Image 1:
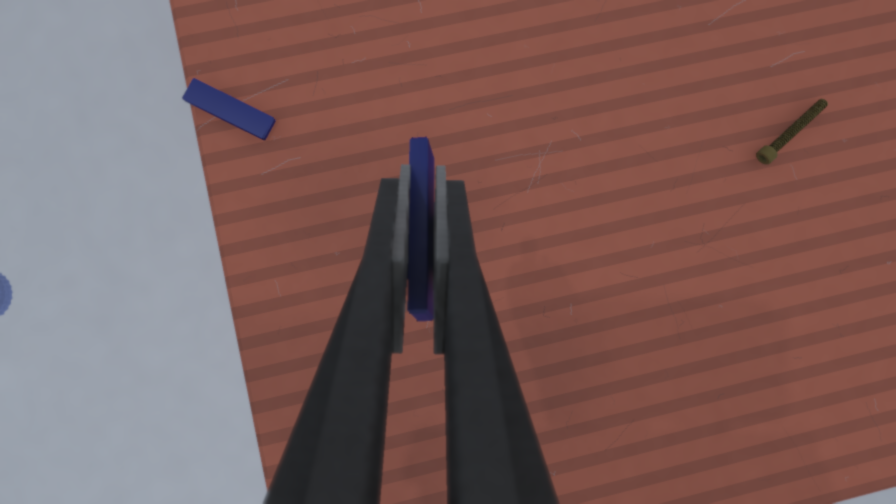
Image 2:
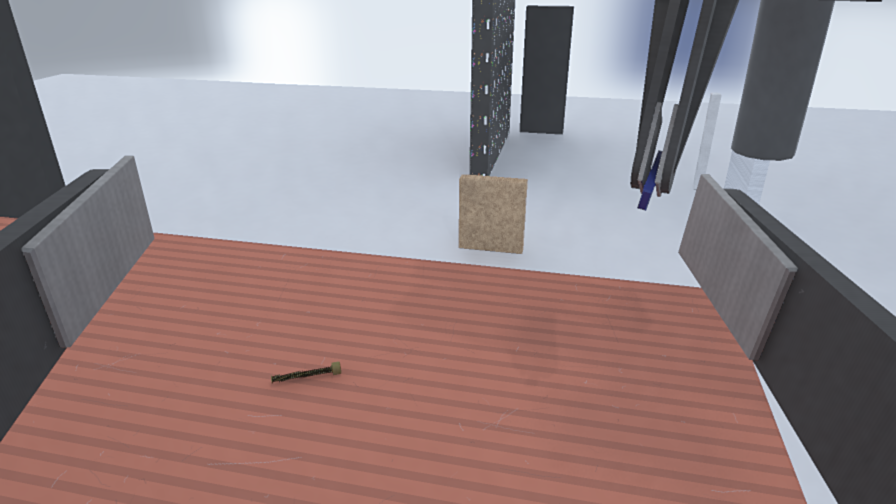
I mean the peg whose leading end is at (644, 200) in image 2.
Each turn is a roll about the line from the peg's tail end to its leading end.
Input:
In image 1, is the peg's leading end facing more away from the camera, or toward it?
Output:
Away

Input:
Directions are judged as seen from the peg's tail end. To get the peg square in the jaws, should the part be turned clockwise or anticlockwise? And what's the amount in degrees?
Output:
9 degrees clockwise

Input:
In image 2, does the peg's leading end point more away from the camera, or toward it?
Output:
Toward
